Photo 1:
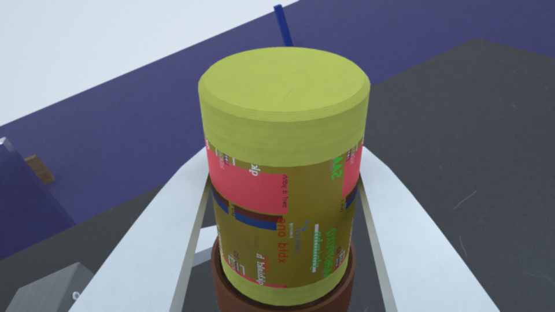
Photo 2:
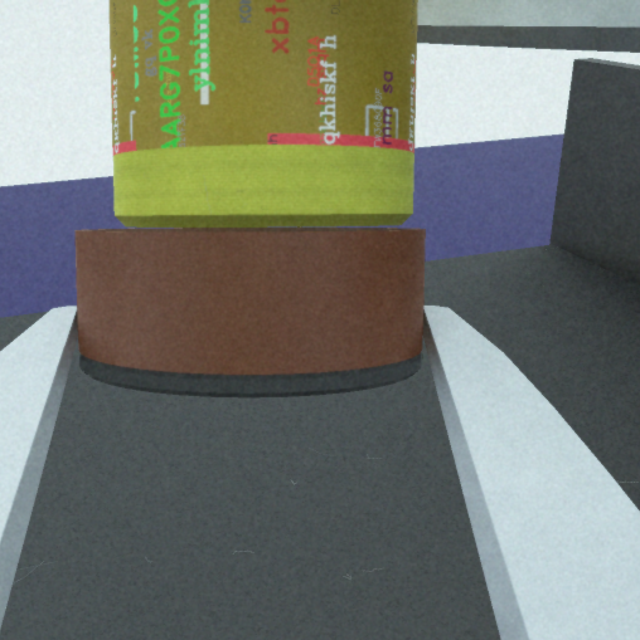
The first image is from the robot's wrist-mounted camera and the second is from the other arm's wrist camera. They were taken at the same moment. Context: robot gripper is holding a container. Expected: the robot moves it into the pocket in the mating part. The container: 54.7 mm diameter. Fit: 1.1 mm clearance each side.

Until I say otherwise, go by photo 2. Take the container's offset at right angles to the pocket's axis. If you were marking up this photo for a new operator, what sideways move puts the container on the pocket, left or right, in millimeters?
Left, 2.5 mm
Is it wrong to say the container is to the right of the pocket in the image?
No
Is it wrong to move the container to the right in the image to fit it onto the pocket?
Yes
